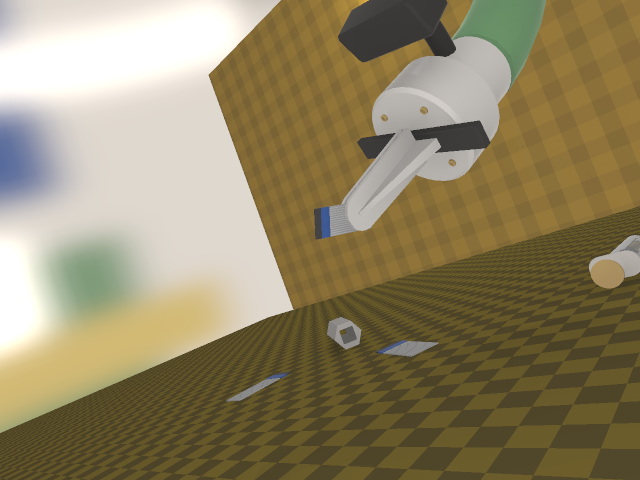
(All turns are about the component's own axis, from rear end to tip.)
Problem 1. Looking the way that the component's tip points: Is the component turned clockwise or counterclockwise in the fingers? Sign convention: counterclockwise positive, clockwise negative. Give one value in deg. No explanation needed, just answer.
5
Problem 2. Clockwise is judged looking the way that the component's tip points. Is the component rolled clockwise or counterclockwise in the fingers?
counterclockwise
